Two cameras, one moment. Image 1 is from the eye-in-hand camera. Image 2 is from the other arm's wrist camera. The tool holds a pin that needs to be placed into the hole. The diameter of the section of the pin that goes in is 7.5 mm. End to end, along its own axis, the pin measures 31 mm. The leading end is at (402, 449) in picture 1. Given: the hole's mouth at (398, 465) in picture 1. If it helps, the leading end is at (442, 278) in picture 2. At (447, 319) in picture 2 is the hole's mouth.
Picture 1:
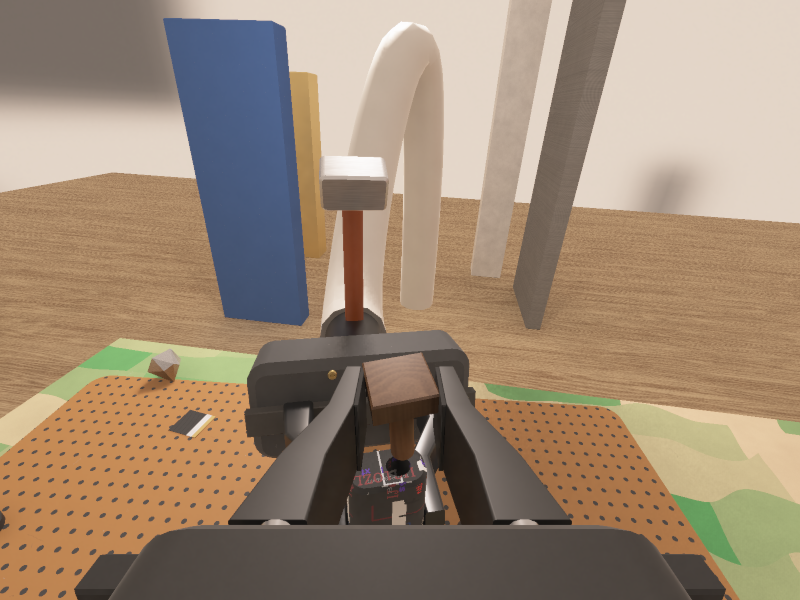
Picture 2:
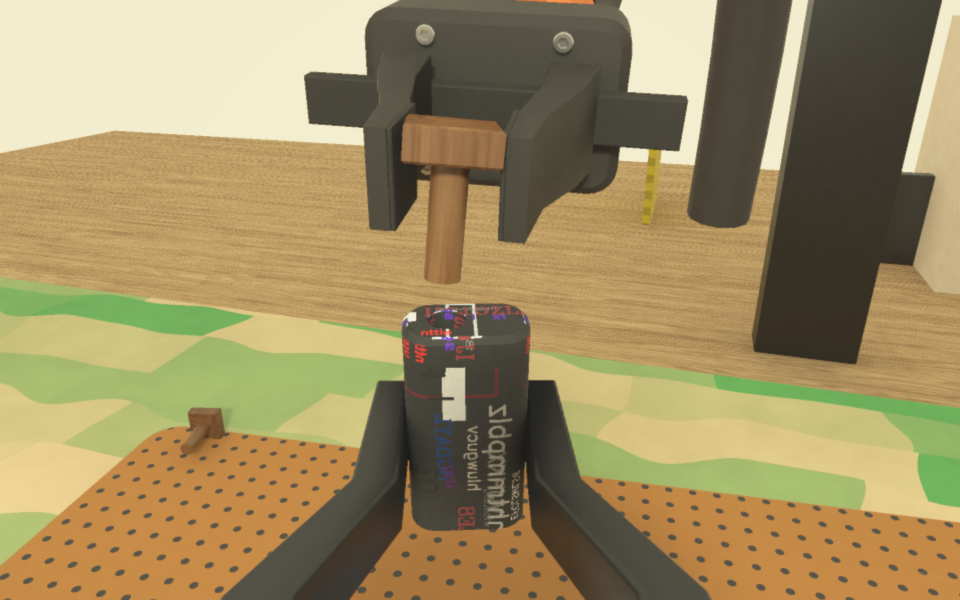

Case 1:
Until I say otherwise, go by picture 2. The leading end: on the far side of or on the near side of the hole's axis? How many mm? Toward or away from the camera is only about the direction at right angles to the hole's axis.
far side, 1.8 mm
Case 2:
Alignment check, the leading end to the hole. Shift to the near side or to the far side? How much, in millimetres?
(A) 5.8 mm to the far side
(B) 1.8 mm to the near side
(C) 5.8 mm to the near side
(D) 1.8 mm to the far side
B
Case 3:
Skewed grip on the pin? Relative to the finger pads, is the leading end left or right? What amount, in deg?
left, 2 degrees
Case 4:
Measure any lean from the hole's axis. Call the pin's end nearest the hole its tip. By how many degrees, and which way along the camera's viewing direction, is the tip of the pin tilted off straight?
7° toward the camera
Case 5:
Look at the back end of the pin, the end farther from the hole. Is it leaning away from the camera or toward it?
Away
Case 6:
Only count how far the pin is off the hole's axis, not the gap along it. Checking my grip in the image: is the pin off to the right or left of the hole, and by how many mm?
Left, 0.8 mm
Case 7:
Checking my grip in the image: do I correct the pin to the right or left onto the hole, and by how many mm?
Right, 0.8 mm
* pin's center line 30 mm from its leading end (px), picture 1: (399, 379)
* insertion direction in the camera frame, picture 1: [-0.03, 0.92, 0.40]
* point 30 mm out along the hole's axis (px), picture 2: (444, 176)
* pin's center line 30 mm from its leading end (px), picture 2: (453, 126)
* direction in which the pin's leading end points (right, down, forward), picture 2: [-0.09, 0.94, 0.34]
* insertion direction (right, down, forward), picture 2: [-0.01, 0.89, 0.45]
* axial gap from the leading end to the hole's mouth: 8.4 mm
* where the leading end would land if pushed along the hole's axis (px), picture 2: (443, 315)
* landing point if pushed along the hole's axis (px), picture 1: (401, 469)
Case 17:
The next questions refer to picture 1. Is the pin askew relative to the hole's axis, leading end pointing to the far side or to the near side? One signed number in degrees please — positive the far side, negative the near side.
8
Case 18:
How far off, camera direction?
1.5 mm too close to the camera.
